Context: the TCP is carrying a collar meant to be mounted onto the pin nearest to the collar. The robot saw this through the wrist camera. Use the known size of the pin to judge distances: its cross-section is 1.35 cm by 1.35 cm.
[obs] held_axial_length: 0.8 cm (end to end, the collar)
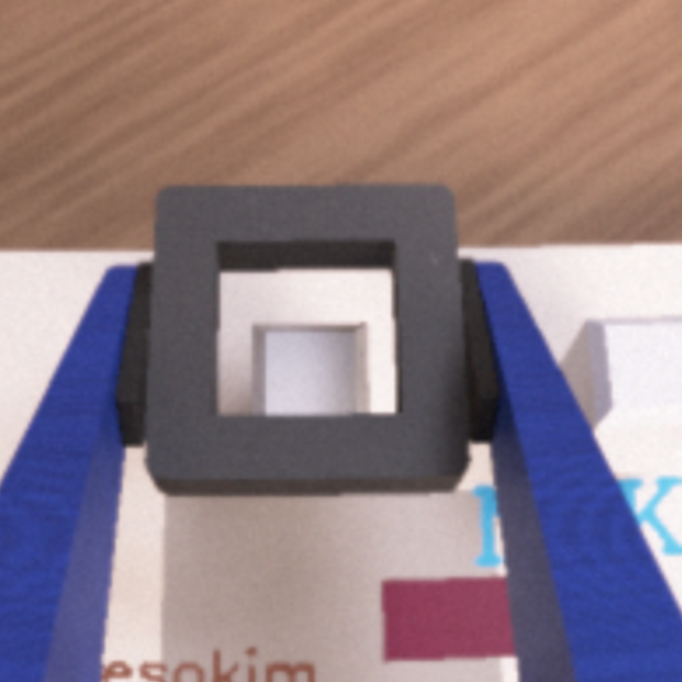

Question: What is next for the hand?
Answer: It's lined up and straight, so push it straight on.
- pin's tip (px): [310, 373]
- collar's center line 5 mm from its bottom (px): [306, 336]
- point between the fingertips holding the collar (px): [306, 283]
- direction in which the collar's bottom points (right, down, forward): [0.01, 0.46, 0.89]
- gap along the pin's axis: 5.9 mm
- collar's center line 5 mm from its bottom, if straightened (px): [306, 336]
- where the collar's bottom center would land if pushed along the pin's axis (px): [306, 368]
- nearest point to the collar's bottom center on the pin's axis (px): [310, 356]
